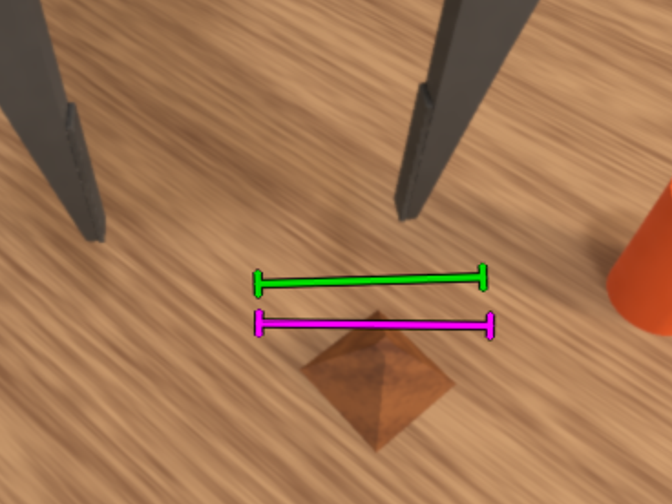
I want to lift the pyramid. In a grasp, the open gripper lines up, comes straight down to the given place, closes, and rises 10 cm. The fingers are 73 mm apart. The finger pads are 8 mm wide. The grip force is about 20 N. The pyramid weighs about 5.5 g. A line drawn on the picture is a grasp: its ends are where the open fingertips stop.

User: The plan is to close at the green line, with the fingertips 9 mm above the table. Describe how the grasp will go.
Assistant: The fingers miss it, and close on air.
